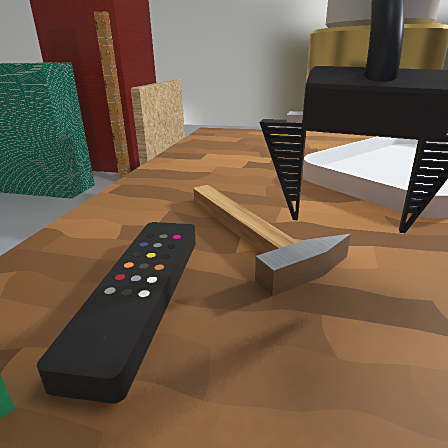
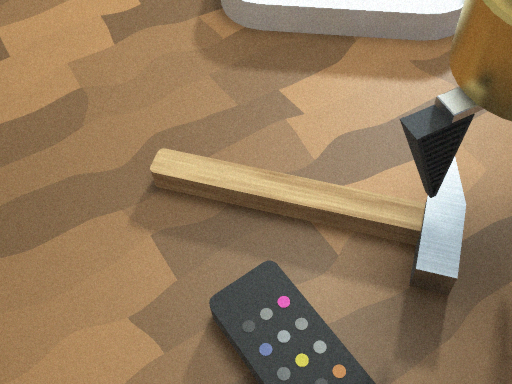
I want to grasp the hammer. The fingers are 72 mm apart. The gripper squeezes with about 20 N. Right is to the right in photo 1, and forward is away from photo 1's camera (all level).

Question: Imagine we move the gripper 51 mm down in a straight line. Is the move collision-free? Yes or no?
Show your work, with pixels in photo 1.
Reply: Path of the gripper's tip: (346, 225) to (337, 280)
Height above the table: 44 mm to -6 mm
After 22 mm, a finger hits the hammer at (295, 245).
Answer: No
